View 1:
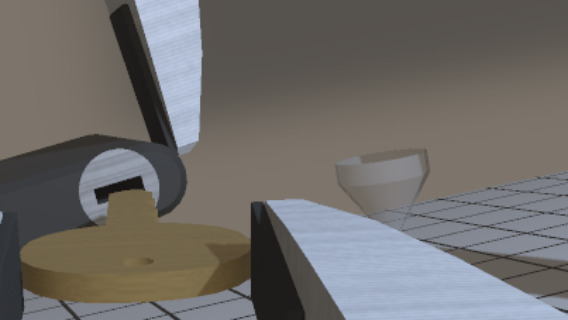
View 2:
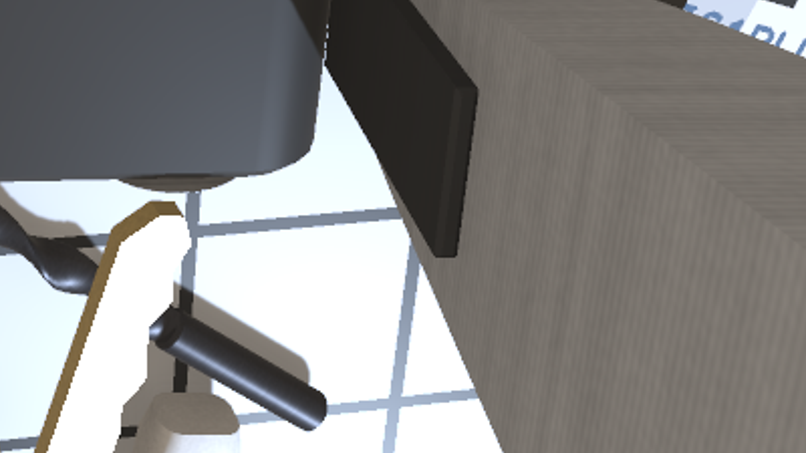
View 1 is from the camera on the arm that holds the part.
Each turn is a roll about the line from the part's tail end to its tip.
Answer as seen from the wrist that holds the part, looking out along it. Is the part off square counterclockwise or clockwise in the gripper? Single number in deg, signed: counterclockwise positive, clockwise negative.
0
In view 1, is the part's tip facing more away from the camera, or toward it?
away
